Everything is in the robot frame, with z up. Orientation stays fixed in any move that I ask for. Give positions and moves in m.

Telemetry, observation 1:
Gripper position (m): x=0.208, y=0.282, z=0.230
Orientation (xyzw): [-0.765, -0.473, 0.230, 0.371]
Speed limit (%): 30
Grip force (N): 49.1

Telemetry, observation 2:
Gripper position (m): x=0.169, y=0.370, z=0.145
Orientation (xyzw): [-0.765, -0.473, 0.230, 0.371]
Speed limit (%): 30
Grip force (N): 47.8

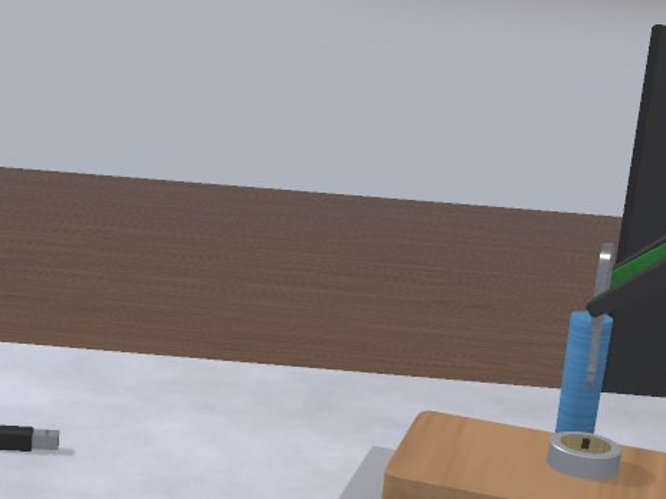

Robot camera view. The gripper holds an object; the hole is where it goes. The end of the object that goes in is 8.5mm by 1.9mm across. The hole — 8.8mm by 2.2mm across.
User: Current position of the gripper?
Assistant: x=0.169, y=0.370, z=0.145
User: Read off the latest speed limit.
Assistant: 30%
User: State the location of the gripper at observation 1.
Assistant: x=0.208, y=0.282, z=0.230
